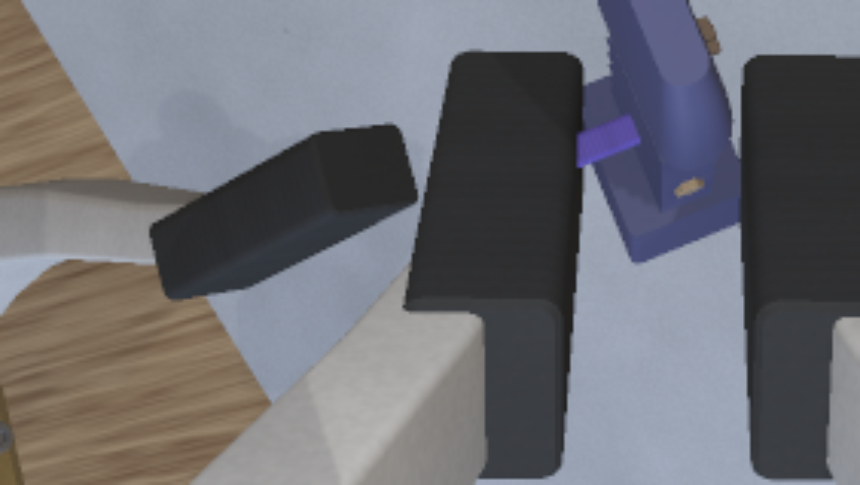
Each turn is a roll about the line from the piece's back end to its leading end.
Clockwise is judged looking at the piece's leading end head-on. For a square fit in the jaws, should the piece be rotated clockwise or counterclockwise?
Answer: counterclockwise

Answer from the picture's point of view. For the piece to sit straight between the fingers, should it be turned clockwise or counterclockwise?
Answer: clockwise
